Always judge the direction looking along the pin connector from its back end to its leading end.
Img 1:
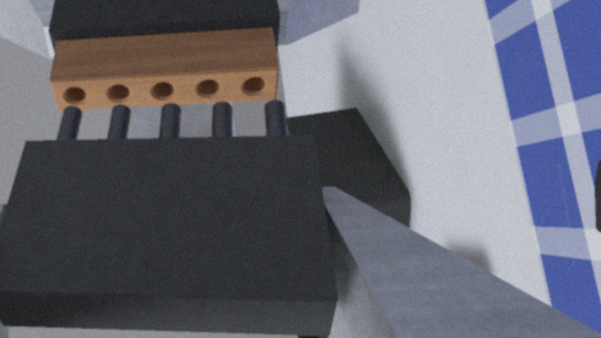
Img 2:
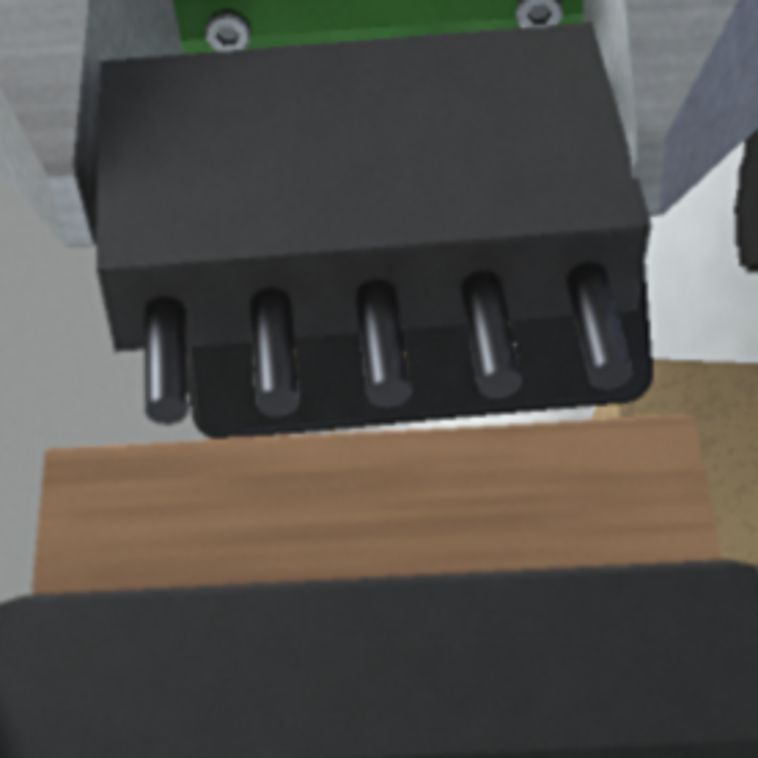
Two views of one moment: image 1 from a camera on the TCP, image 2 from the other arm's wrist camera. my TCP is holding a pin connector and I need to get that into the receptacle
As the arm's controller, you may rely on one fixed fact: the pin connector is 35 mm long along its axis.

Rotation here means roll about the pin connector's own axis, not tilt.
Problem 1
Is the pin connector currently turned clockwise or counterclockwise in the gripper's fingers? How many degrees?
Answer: Counterclockwise, 4.0°
